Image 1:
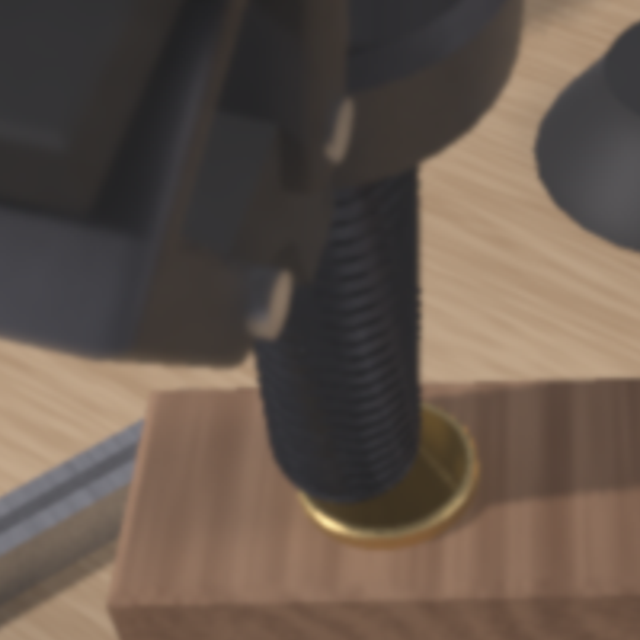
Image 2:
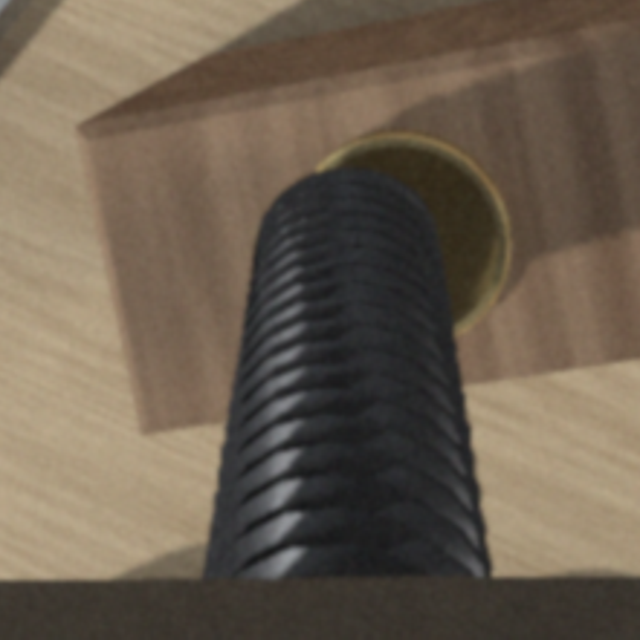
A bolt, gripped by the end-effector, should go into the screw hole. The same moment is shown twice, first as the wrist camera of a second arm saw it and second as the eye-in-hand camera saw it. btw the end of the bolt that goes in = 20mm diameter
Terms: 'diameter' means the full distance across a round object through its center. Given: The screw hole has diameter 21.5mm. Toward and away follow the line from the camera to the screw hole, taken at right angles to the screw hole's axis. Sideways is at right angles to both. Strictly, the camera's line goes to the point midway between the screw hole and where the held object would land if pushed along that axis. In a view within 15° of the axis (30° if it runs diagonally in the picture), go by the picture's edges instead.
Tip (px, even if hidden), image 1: [345, 439]
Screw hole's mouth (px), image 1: [386, 463]
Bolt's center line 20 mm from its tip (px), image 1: [338, 360]
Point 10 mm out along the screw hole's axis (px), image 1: [378, 412]
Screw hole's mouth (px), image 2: [399, 243]
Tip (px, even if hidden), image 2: [347, 247]
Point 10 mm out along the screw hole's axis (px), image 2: [389, 272]
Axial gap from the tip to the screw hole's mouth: 3 mm
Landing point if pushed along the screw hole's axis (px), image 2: [351, 238]
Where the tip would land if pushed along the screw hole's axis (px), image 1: [349, 456]
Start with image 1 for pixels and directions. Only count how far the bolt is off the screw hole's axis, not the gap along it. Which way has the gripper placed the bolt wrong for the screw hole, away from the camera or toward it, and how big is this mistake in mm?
Away from the camera, 2 mm.
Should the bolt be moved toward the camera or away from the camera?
toward the camera
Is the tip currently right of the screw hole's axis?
No
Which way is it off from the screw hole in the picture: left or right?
Left
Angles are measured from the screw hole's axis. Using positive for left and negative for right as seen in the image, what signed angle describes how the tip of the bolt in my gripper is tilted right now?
2.7°
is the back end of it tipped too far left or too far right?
right
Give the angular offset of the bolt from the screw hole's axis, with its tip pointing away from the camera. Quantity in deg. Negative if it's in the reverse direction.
13.6
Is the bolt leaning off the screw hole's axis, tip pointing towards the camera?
No
